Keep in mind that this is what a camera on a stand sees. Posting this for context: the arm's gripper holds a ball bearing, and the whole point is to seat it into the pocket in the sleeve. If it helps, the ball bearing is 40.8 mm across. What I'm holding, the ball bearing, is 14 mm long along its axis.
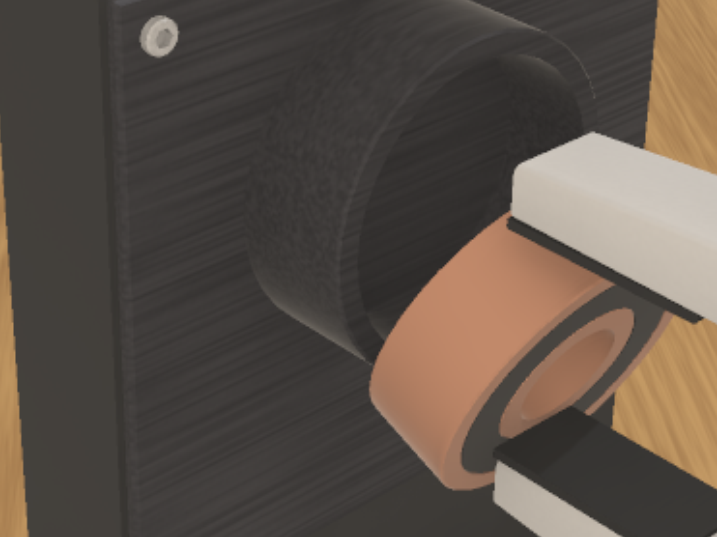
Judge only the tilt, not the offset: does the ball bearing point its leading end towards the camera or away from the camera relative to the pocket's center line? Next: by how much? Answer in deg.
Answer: towards, 14°
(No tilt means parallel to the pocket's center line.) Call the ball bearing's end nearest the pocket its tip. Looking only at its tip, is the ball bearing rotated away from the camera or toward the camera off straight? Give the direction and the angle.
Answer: Toward the camera, 14°
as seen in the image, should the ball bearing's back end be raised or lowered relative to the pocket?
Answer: it should be raised.
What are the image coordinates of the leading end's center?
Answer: [495, 298]
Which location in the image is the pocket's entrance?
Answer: [476, 207]
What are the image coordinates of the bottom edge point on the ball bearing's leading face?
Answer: [385, 413]
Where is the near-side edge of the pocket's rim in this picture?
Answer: [386, 157]
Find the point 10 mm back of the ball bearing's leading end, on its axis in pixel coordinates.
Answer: [548, 353]
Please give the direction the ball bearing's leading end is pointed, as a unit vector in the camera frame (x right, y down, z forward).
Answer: [-0.63, -0.65, 0.42]
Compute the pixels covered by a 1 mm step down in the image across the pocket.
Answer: 7.8
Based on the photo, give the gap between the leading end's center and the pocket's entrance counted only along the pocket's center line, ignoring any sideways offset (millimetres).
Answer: 8.0 mm
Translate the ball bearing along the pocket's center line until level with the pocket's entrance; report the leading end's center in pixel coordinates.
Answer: [450, 274]
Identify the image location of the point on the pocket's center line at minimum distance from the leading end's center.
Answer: [521, 230]
